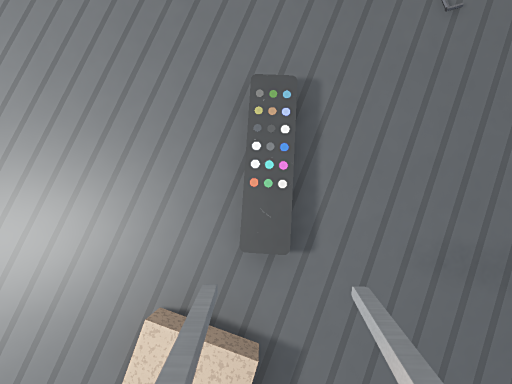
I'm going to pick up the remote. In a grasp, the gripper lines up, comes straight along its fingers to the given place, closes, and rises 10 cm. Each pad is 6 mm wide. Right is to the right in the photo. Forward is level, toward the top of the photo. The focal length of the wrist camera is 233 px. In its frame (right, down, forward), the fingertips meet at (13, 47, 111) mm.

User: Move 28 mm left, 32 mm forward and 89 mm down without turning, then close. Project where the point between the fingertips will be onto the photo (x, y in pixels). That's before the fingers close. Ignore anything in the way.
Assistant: (243, 220)

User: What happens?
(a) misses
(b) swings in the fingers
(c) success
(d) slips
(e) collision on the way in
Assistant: e

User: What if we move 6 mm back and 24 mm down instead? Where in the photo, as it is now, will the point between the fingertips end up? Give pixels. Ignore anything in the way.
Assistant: (280, 287)

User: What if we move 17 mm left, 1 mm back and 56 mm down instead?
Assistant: (253, 267)

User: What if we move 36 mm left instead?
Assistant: (209, 288)

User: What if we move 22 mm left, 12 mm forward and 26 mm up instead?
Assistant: (229, 276)
